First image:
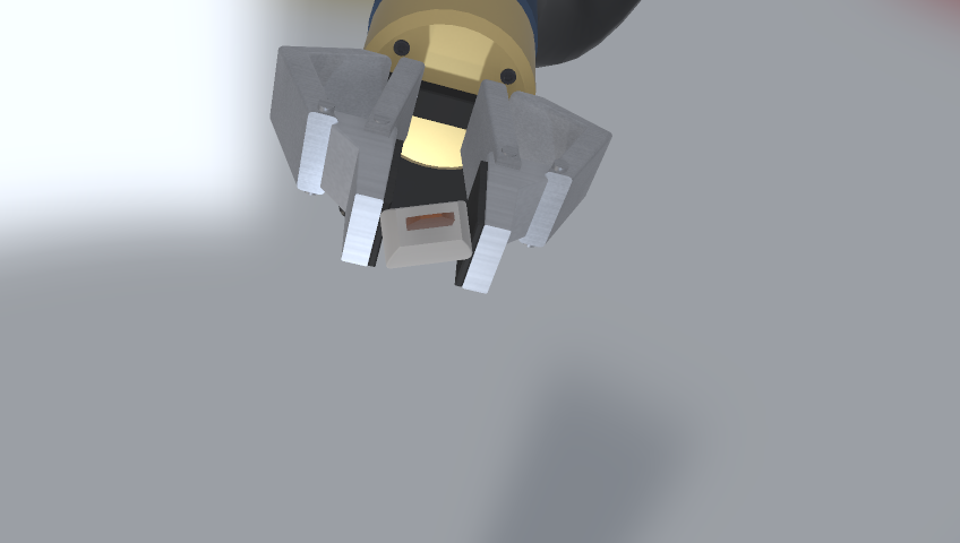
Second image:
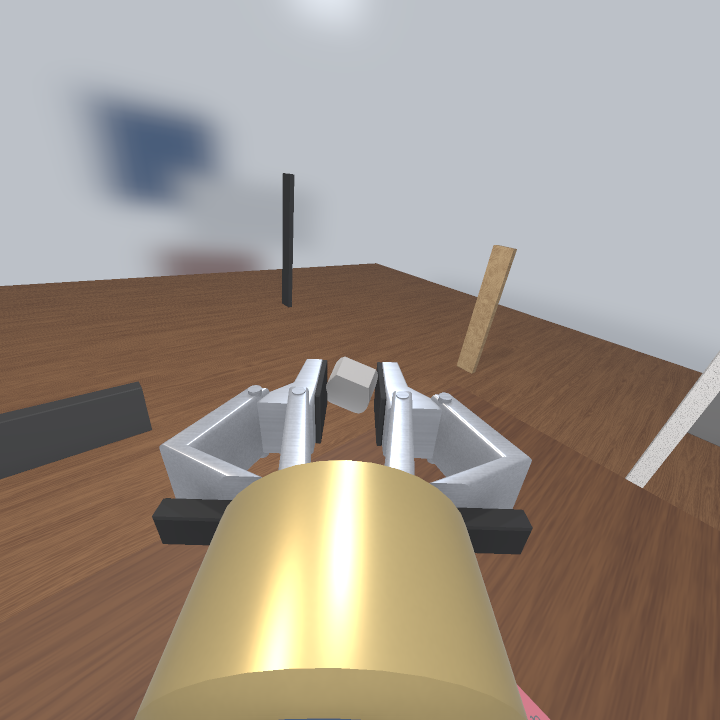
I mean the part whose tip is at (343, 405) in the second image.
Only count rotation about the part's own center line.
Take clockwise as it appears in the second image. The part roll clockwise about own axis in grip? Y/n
yes
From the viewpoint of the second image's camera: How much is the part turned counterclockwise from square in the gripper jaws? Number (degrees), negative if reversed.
-20
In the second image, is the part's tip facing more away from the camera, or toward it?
away
